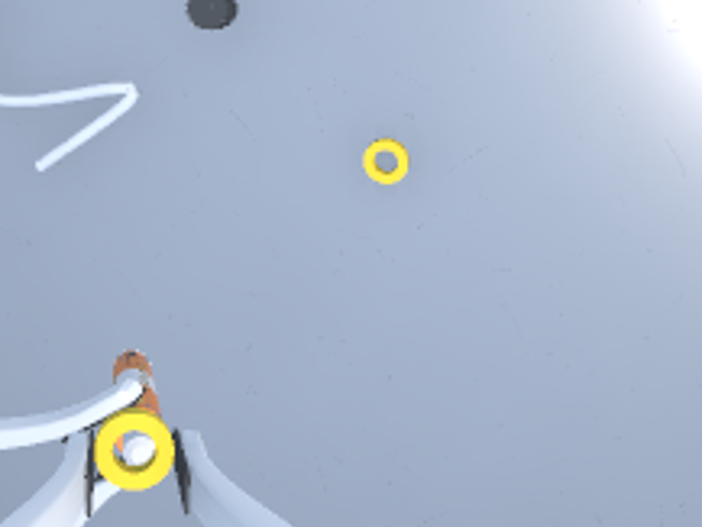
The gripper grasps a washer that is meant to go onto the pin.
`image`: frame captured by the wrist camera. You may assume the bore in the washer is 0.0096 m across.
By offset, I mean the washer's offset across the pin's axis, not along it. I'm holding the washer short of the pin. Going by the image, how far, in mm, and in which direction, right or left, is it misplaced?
1.3 mm, left
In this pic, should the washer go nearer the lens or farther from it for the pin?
Farther
